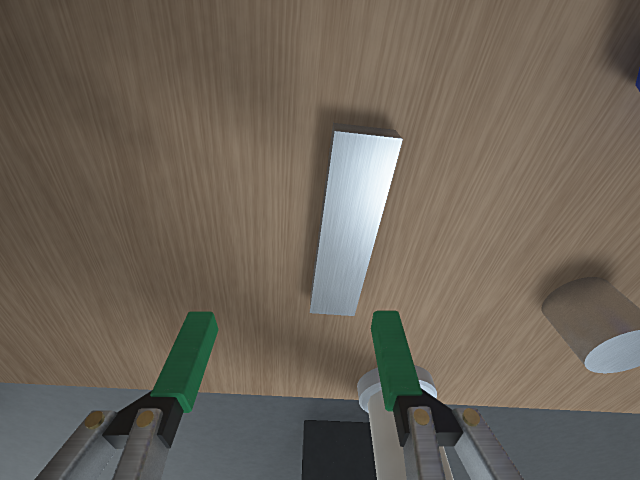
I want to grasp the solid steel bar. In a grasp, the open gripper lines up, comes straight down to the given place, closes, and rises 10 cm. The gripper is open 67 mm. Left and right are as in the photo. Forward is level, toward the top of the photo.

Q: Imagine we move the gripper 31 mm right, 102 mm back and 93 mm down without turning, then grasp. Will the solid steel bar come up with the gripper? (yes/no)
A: no

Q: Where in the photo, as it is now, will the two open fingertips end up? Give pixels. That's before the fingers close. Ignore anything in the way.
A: (303, 311) and (378, 310)

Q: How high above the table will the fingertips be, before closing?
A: 9 mm
